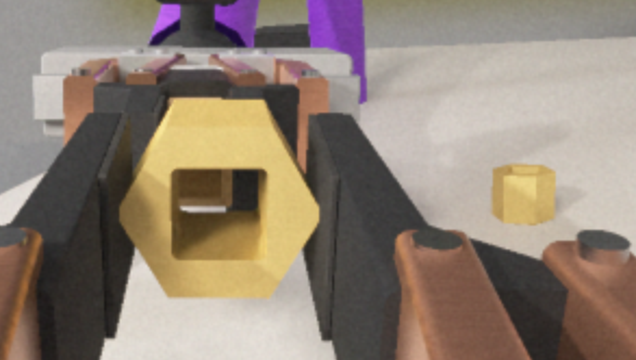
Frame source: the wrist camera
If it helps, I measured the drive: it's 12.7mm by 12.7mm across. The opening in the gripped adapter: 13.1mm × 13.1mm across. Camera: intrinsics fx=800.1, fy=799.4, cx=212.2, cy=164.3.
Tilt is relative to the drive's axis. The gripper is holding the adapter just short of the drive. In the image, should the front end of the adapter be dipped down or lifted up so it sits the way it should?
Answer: down
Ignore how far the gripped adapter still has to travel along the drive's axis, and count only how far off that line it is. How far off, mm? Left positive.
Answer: -4 mm
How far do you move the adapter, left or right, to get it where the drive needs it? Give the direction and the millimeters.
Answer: 4 mm left
